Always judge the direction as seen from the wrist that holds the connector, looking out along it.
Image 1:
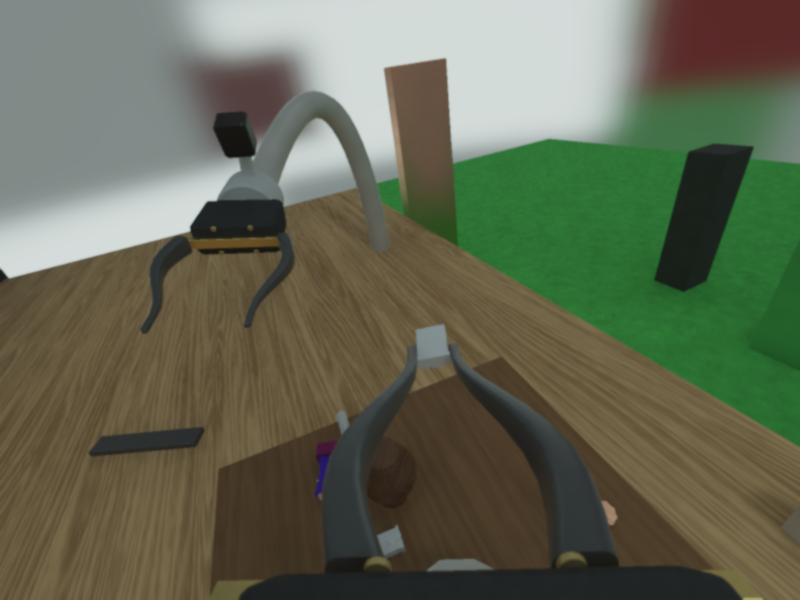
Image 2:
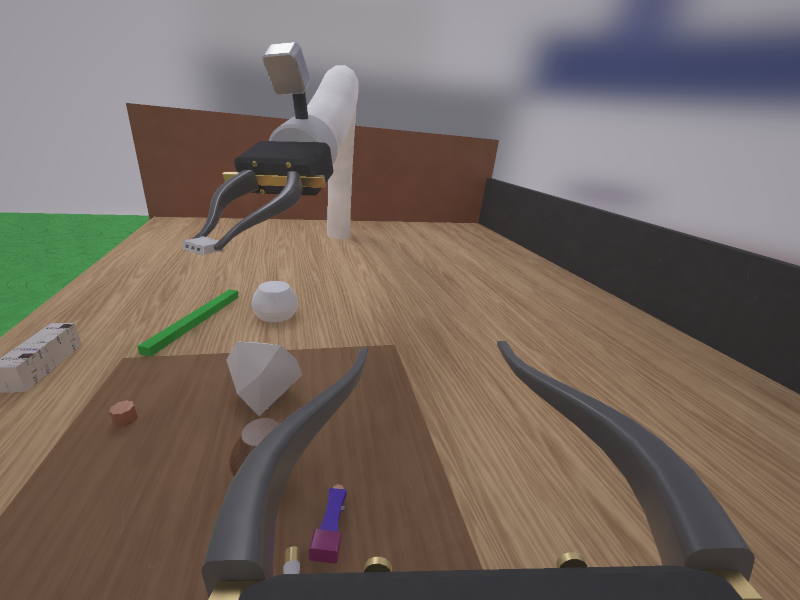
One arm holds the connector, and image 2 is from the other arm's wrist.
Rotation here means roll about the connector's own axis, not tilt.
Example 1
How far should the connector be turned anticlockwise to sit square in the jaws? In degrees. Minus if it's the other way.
-11.6

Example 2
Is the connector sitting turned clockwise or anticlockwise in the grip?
anticlockwise
